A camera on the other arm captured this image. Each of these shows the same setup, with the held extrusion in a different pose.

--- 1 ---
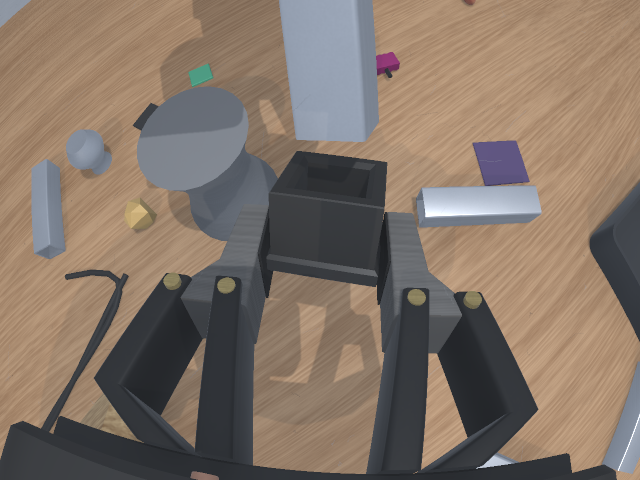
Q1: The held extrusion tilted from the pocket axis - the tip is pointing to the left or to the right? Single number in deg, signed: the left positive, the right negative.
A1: -8

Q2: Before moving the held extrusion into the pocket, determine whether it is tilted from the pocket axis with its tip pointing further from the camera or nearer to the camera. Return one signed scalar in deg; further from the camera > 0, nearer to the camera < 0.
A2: -1
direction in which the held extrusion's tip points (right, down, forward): [0.09, 0.83, 0.55]

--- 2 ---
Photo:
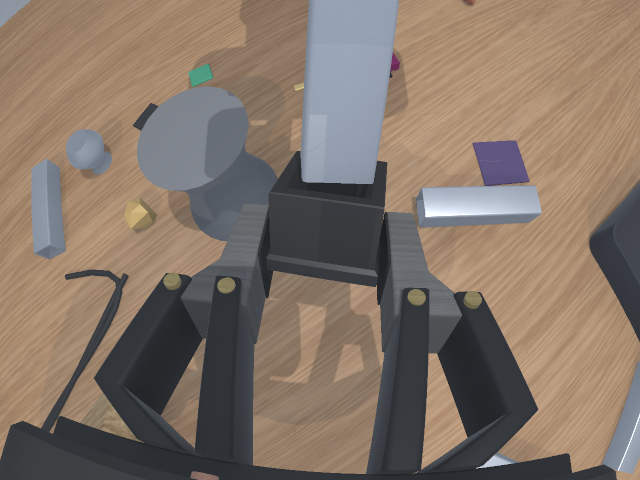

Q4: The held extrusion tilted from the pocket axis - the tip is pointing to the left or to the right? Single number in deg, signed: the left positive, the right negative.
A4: +1

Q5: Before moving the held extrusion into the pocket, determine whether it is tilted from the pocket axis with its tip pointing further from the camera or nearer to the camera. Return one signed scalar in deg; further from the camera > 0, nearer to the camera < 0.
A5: +2
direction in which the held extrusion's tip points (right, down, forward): [-0.07, 0.80, 0.60]

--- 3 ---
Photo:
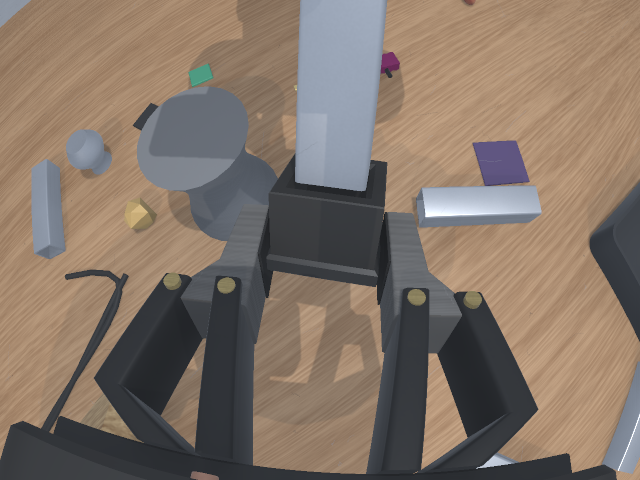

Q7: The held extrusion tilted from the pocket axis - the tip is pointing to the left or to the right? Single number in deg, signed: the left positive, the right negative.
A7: 0

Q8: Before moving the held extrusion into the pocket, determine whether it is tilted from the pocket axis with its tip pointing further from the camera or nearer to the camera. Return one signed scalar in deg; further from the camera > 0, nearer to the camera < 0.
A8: 0
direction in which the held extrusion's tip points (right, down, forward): [-0.05, 0.82, 0.57]

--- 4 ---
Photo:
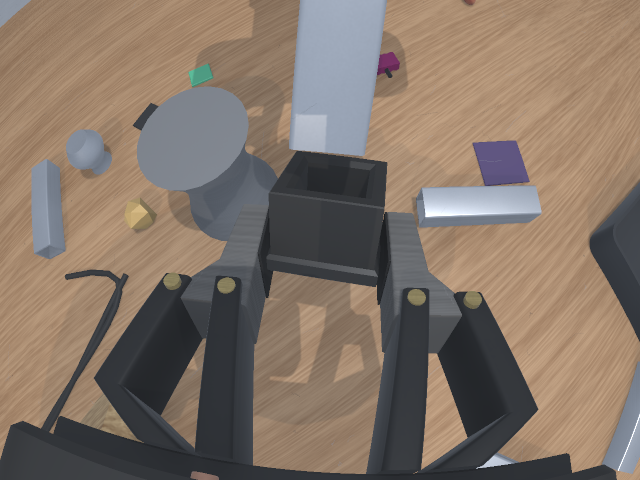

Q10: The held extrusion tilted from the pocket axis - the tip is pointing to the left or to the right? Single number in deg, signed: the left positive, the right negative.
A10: +3

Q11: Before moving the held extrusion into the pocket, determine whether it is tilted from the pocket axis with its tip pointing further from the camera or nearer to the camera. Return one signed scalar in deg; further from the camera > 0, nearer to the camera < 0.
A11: -1
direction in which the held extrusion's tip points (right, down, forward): [-0.09, 0.83, 0.55]

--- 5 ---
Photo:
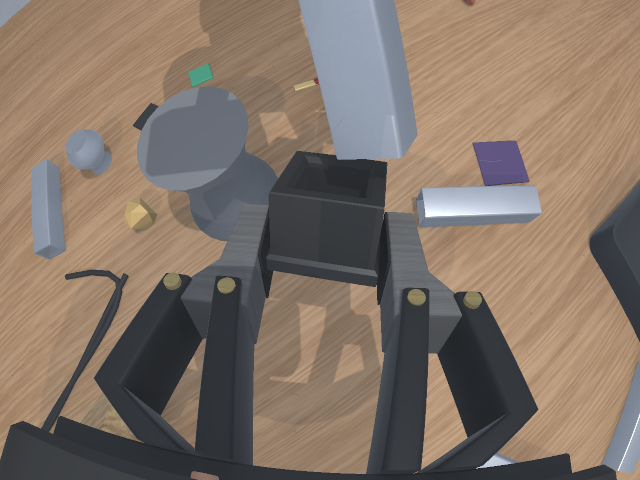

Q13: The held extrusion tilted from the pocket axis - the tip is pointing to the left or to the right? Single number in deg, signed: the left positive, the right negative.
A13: -16

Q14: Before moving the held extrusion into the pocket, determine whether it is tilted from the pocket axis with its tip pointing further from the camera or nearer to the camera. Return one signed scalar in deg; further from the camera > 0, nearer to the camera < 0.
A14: -1
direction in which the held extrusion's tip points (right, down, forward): [0.23, 0.83, 0.51]

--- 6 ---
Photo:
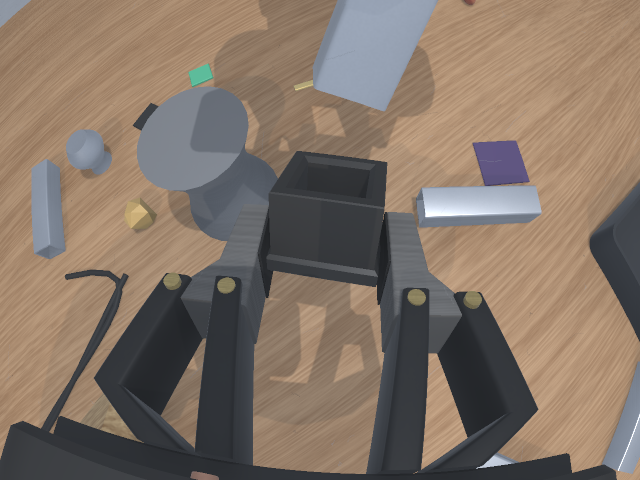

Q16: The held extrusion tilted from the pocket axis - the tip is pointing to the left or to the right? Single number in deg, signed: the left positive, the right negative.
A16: +17

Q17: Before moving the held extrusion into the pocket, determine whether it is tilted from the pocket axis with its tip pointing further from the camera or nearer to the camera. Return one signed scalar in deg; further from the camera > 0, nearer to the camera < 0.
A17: +7
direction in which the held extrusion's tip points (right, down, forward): [-0.32, 0.69, 0.65]
